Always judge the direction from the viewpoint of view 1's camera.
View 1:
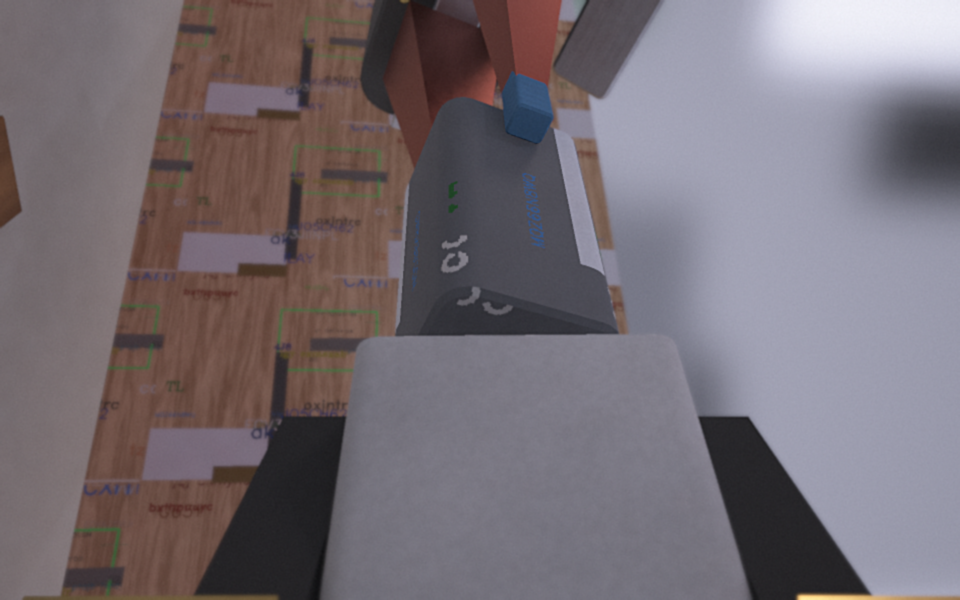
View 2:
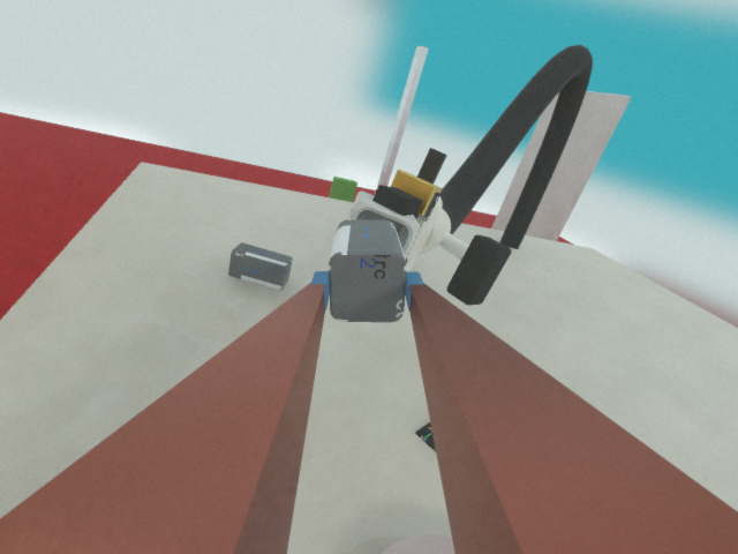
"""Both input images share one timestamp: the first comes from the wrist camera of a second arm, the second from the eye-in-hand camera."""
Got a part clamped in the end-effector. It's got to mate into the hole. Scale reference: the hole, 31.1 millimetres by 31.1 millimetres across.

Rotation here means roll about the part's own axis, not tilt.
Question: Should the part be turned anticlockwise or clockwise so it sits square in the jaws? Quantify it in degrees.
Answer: 0°
